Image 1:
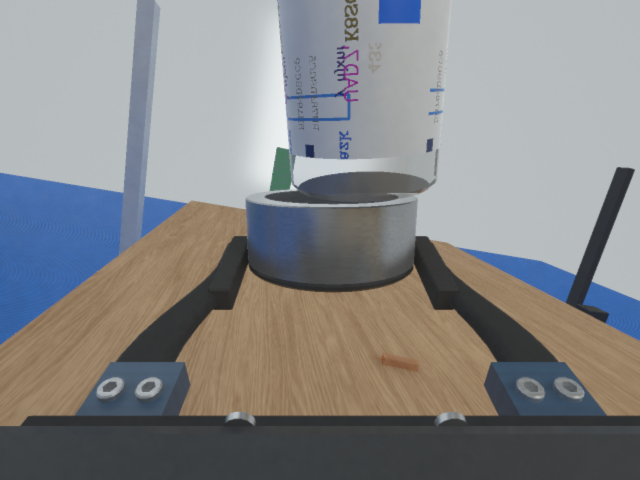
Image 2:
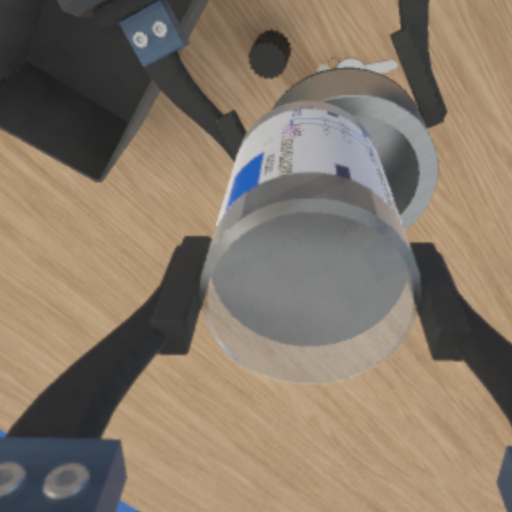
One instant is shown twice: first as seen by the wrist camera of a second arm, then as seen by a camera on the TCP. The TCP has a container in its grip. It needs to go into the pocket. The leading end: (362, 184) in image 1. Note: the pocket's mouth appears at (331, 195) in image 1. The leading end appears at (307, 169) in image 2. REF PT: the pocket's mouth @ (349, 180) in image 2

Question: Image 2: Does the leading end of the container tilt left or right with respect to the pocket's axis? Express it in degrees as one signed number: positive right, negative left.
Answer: 0.1
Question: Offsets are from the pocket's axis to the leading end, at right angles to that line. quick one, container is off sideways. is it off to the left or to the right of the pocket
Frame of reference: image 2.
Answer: to the left
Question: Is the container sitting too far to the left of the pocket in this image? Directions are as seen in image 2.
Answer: Yes
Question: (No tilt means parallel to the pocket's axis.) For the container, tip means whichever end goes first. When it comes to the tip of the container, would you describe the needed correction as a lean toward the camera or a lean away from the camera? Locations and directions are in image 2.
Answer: Toward
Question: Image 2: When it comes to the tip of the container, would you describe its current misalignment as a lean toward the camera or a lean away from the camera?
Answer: Away
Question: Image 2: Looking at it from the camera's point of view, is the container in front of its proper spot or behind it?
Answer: front
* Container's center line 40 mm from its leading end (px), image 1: (362, 46)
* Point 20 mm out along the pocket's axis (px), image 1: (331, 139)
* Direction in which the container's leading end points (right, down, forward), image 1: [0.05, 0.93, 0.37]
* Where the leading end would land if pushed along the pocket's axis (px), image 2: (306, 161)
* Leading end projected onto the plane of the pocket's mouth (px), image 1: (362, 199)
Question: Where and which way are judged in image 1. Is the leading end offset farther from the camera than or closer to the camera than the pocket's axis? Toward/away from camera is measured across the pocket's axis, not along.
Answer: Closer
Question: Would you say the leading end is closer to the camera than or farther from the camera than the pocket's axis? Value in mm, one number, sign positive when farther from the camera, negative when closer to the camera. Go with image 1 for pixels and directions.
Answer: -13
